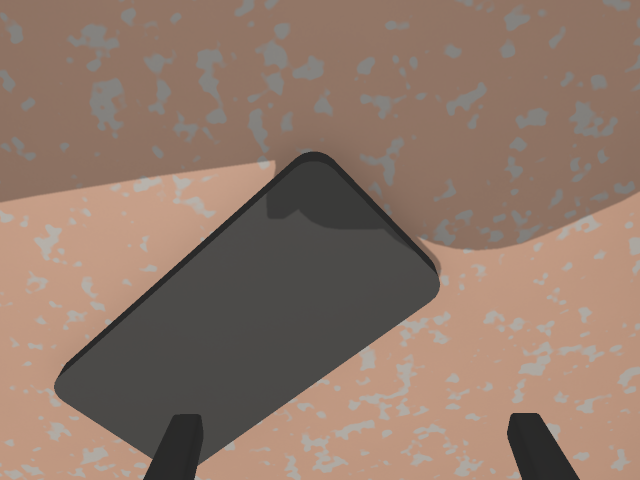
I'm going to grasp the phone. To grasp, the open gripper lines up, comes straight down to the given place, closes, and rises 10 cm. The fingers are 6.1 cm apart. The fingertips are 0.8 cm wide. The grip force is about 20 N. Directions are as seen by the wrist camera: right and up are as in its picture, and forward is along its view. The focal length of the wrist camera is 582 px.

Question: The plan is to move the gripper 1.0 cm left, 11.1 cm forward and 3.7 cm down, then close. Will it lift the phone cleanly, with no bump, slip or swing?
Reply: No.

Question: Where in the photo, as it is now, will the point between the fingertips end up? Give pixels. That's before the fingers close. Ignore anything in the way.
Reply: [311, 429]
